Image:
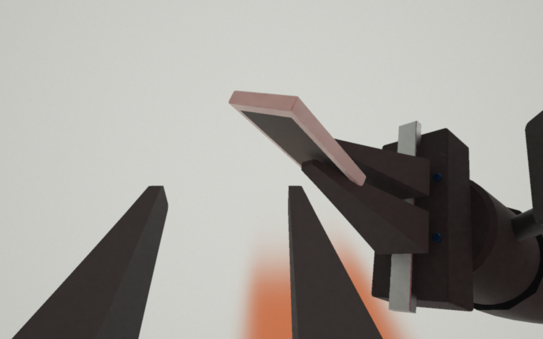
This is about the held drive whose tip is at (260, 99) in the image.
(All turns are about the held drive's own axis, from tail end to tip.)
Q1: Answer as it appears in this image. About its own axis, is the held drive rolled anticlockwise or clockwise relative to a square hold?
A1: Clockwise
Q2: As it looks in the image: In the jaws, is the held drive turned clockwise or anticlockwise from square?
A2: Clockwise
